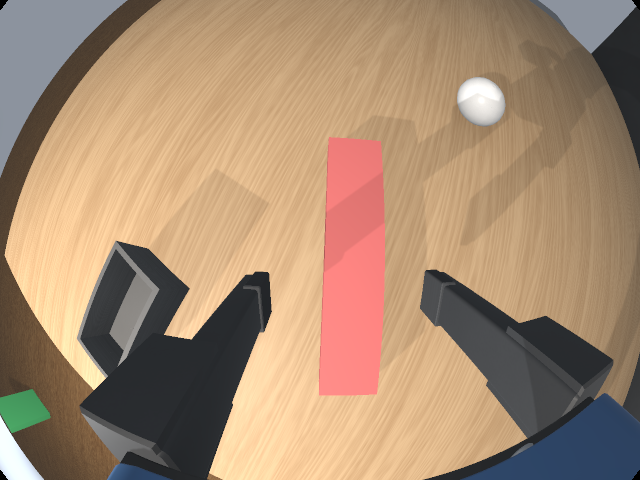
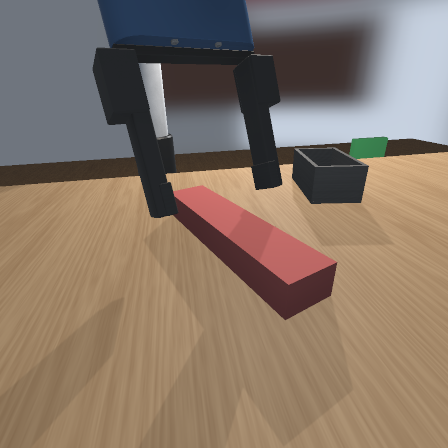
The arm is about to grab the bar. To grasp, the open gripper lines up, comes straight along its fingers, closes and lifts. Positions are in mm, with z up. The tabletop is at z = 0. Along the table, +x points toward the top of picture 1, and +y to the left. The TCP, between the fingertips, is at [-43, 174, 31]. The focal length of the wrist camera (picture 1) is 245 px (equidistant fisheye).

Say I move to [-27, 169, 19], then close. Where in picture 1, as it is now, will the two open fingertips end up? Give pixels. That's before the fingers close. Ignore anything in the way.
[282, 265] and [420, 263]

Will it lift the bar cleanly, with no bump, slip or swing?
Yes
